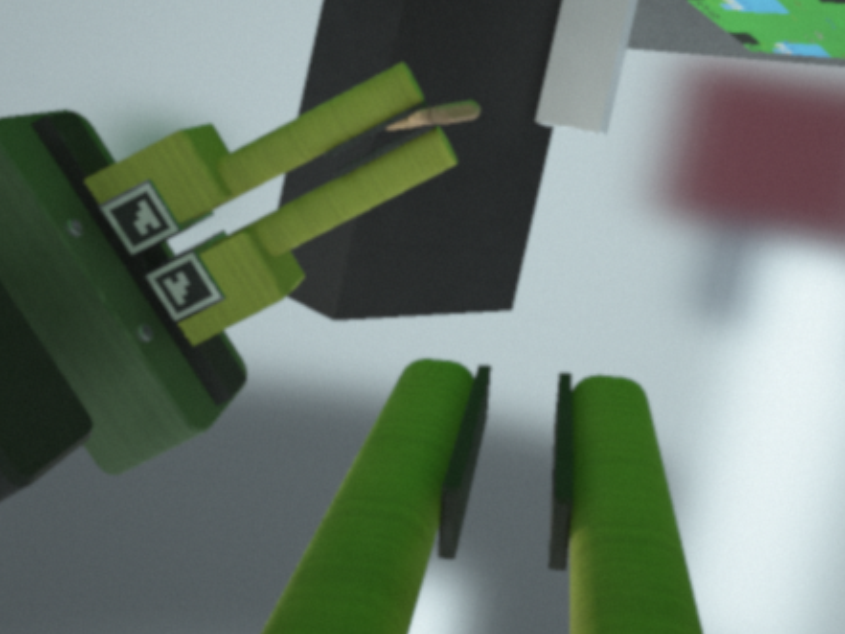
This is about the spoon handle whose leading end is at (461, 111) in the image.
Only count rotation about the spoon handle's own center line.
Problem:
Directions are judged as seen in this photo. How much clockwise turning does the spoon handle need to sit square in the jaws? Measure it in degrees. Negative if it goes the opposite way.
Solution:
-18.6
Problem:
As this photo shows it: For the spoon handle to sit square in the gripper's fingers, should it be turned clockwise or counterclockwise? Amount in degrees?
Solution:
18.6° counterclockwise
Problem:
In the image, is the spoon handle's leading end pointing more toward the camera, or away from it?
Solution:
Toward
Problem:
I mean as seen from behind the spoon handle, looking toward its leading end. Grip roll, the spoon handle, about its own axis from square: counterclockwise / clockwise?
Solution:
Counterclockwise
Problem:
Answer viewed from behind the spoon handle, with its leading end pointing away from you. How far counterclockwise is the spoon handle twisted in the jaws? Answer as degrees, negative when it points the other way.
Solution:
18.6
